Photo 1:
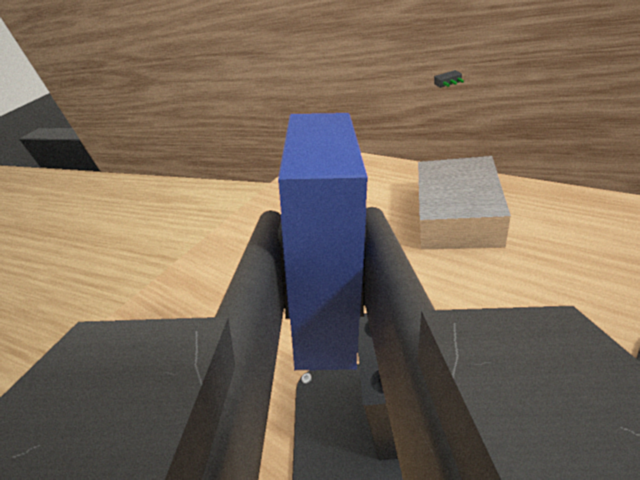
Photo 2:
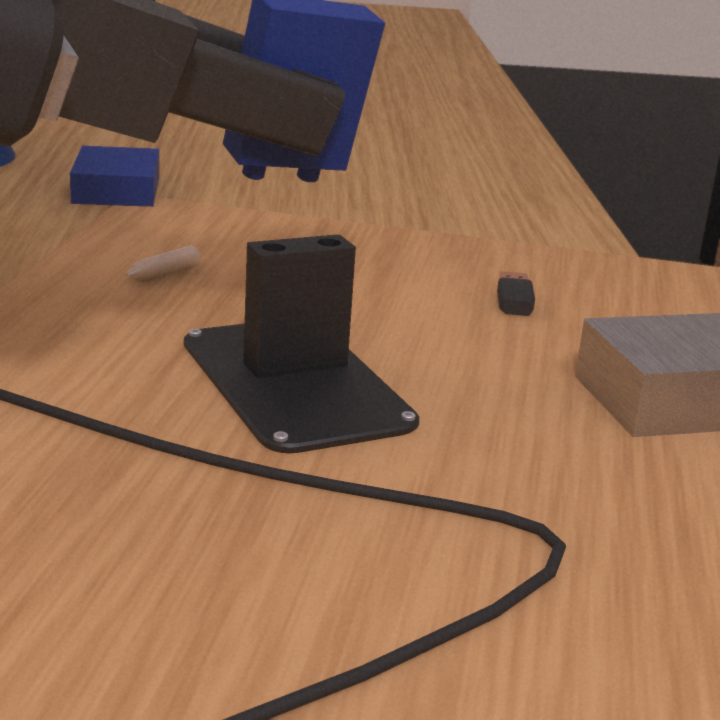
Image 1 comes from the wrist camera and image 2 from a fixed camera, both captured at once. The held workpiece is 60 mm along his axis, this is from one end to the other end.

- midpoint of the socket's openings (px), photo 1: [379, 352]
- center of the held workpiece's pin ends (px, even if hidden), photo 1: [323, 330]
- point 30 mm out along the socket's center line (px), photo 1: [369, 295]
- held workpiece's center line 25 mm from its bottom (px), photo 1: [322, 265]
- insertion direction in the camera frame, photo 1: [0.19, 0.75, 0.64]
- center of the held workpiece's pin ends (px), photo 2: [280, 177]
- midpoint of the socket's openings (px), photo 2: [301, 244]
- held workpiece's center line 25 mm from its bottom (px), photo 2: [296, 109]
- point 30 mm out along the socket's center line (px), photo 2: [305, 158]
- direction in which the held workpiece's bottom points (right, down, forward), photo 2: [-0.25, 0.83, 0.50]
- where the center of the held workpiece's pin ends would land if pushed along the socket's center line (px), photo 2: [278, 231]
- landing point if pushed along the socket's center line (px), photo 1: [334, 364]

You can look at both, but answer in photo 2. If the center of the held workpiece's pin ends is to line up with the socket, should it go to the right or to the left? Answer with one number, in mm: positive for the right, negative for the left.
+8.4

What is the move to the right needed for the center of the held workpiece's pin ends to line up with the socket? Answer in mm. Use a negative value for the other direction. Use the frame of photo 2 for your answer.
+8.4

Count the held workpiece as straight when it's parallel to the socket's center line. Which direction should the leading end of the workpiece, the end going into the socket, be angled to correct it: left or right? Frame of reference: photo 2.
right

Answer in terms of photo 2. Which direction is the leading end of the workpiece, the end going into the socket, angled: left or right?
left

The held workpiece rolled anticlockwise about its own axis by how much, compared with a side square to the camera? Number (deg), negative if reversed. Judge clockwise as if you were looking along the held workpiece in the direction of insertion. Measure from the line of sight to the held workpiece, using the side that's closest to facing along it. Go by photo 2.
+27

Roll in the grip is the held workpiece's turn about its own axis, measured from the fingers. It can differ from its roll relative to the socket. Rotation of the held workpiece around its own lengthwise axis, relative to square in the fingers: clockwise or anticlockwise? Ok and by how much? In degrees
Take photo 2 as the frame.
0°

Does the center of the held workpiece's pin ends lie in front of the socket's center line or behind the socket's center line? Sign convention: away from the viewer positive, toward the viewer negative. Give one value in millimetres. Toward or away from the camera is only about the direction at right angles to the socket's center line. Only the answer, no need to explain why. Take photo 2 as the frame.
+13.3

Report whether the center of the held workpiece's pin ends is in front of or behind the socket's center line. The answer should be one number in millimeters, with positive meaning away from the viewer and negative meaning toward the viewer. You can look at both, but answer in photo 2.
+13.3

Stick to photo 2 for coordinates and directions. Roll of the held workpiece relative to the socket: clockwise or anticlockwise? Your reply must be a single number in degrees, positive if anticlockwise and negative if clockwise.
+1

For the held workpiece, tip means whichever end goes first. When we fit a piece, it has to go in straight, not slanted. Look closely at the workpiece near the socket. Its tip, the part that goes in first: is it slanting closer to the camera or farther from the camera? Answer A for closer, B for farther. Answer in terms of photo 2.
B
